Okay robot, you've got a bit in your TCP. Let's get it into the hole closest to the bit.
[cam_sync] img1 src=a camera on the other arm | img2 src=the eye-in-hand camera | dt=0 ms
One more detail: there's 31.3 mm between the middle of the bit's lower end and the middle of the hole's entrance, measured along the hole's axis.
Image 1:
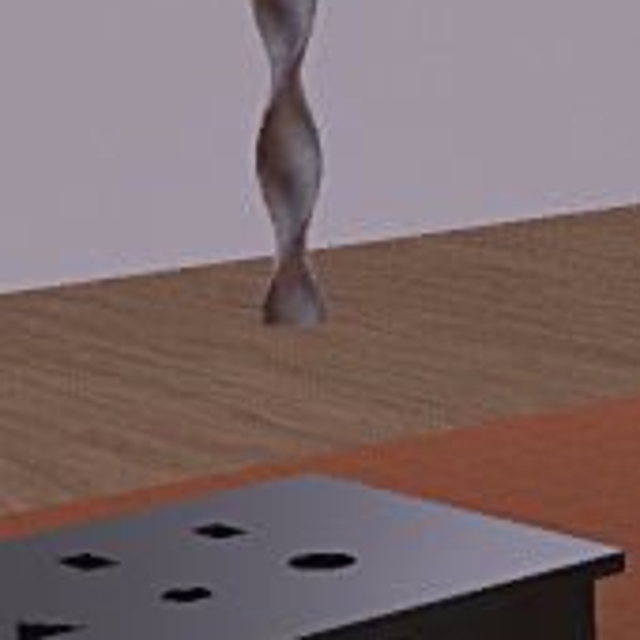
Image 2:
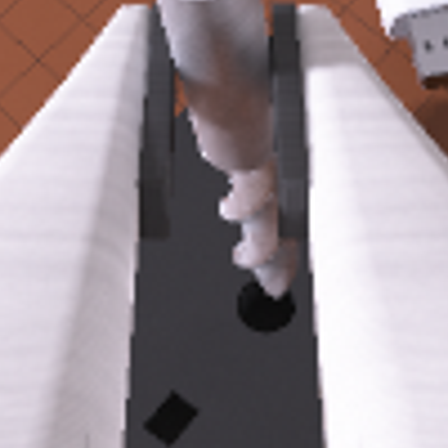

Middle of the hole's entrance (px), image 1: (321, 561)
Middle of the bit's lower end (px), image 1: (293, 324)
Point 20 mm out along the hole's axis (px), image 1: (314, 411)
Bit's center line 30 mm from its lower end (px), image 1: (286, 88)
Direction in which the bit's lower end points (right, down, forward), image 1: [0.03, 0.99, 0.12]
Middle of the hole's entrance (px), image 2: (266, 305)
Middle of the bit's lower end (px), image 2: (269, 269)
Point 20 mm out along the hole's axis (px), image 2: (270, 273)
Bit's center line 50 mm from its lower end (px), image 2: (243, 152)
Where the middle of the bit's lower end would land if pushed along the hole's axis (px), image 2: (263, 319)
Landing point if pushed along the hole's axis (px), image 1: (305, 560)

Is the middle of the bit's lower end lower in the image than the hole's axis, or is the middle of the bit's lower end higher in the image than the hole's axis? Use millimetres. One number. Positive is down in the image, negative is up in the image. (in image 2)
+2.3

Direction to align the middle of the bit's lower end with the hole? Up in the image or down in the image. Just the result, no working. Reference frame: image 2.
Up

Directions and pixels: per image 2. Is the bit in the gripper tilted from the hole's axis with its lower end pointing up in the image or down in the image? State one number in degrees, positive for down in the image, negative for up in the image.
0

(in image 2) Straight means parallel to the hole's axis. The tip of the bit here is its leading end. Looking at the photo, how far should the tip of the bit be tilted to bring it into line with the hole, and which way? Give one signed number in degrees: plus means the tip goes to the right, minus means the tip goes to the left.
-5°

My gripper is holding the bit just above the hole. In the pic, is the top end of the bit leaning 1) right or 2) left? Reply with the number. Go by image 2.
2

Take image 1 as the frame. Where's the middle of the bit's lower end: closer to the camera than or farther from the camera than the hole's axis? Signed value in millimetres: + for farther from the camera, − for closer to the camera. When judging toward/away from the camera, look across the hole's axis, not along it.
+1.1

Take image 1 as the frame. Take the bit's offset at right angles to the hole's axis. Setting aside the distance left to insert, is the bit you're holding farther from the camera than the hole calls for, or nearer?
Farther
